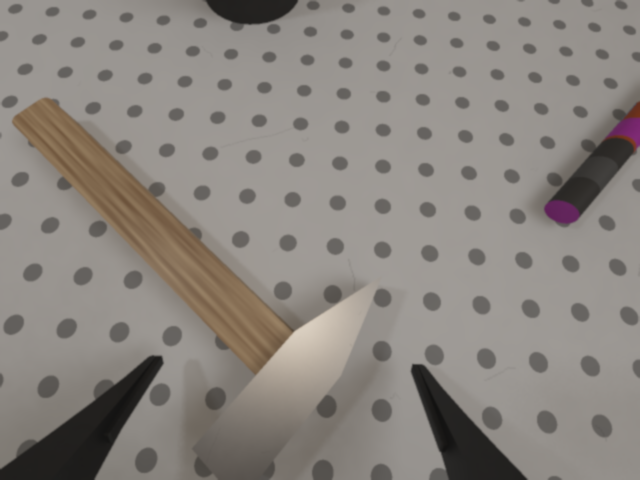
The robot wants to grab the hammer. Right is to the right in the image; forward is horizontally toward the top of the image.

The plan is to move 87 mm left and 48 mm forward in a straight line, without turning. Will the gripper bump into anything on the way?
Yes.
